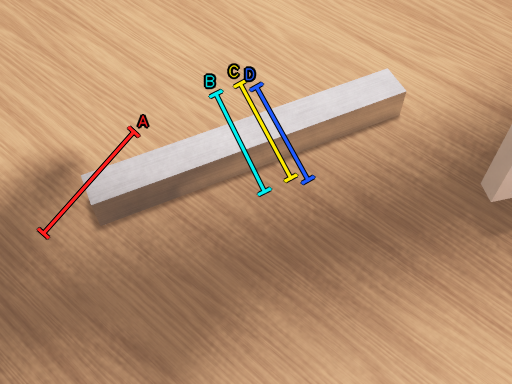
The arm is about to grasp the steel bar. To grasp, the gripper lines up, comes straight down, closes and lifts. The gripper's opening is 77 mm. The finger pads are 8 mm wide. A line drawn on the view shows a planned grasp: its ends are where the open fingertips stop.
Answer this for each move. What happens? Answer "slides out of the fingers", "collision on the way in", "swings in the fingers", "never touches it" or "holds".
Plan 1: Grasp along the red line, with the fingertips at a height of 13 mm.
slides out of the fingers
